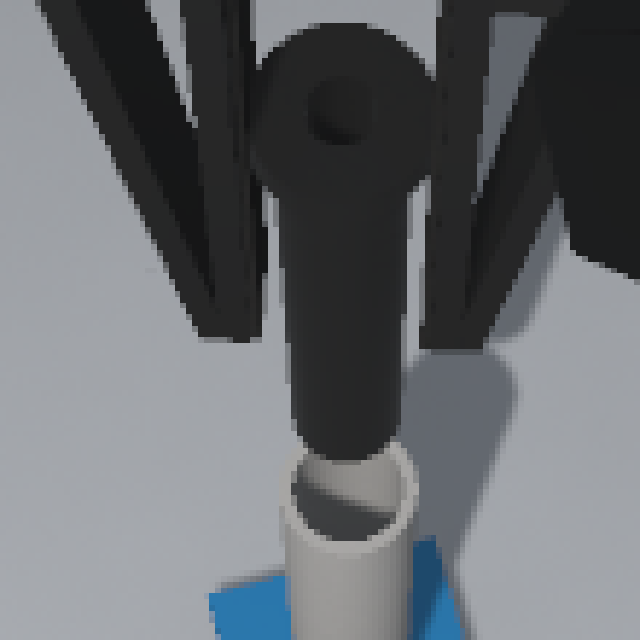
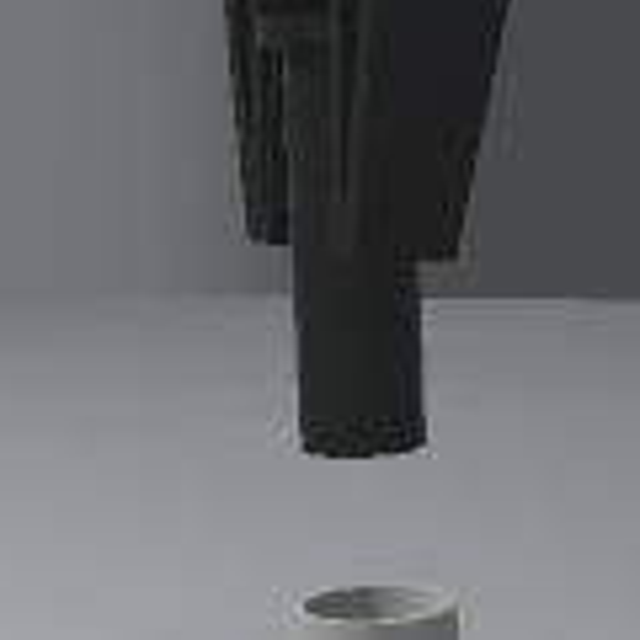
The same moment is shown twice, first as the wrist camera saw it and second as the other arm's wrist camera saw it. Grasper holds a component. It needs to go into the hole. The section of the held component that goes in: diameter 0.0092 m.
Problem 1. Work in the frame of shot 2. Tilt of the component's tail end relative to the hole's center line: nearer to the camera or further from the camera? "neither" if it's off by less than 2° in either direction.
neither
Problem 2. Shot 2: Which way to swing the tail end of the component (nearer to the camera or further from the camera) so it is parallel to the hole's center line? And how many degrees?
0°
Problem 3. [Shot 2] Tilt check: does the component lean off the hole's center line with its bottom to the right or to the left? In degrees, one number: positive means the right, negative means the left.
0
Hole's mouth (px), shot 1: [348, 488]
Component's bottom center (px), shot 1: [346, 410]
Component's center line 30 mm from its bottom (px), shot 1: [341, 130]
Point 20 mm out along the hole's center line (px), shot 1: [345, 347]
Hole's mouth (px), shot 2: [372, 603]
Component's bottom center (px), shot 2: [363, 446]
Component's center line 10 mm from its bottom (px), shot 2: [357, 311]
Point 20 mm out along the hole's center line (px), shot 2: [359, 336]
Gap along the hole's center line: 11.9 mm
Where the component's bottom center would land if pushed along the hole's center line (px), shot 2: [371, 603]
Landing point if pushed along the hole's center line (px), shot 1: [348, 489]
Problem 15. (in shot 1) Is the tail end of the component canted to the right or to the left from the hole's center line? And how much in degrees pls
0°
